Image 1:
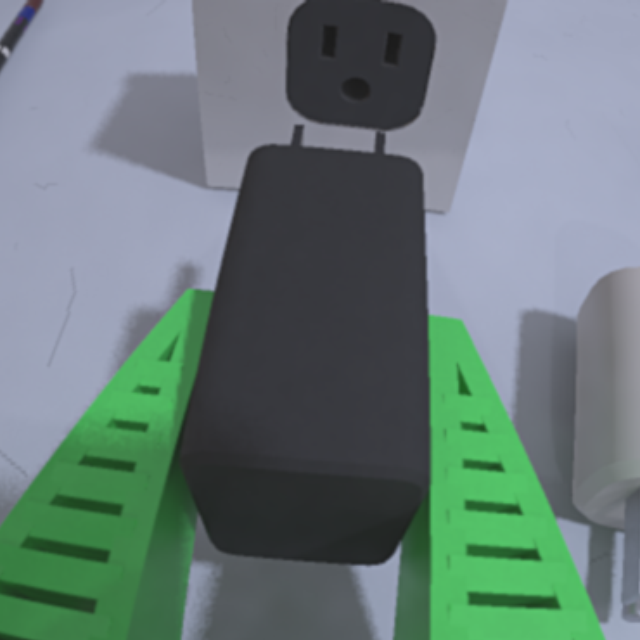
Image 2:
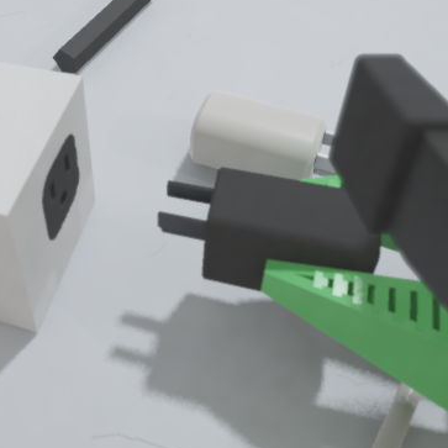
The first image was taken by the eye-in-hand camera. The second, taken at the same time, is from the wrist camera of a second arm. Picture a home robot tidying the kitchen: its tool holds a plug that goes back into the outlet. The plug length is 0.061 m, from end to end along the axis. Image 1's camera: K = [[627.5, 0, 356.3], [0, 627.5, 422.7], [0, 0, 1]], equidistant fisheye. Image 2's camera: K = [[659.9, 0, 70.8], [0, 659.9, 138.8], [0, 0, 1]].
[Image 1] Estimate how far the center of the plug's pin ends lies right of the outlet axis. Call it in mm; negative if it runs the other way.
-1
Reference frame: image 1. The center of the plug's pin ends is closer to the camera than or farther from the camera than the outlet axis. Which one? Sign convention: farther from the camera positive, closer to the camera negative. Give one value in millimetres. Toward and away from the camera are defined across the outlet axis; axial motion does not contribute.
0
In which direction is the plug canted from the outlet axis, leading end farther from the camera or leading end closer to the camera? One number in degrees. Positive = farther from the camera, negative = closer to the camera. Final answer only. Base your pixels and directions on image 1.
0
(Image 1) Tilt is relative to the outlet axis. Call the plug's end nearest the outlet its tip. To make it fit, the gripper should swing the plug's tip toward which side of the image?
Right
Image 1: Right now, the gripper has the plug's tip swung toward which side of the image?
Left
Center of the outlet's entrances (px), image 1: [357, 67]
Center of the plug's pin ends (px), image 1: [336, 166]
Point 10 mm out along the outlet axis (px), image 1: [354, 91]
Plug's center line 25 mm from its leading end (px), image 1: [324, 277]
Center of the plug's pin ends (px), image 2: [162, 213]
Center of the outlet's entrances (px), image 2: [62, 187]
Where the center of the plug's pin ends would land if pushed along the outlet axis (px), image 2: [61, 190]
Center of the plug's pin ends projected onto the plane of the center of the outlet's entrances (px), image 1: [353, 67]
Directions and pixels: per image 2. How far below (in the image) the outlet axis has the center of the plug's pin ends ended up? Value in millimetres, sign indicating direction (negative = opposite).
1
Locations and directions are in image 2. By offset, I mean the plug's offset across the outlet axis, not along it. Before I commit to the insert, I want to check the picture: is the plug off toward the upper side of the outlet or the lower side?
It's off toward the lower side in the picture.
